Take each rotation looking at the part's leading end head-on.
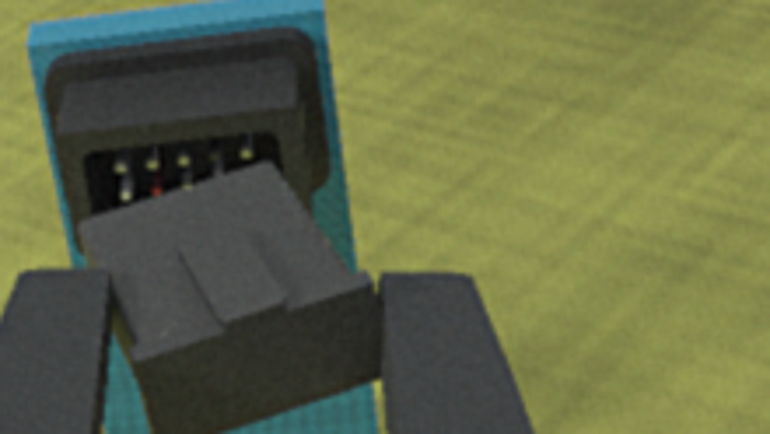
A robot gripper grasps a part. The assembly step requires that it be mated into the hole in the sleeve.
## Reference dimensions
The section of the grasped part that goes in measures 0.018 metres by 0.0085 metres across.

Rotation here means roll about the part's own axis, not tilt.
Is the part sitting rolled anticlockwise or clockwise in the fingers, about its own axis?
Clockwise
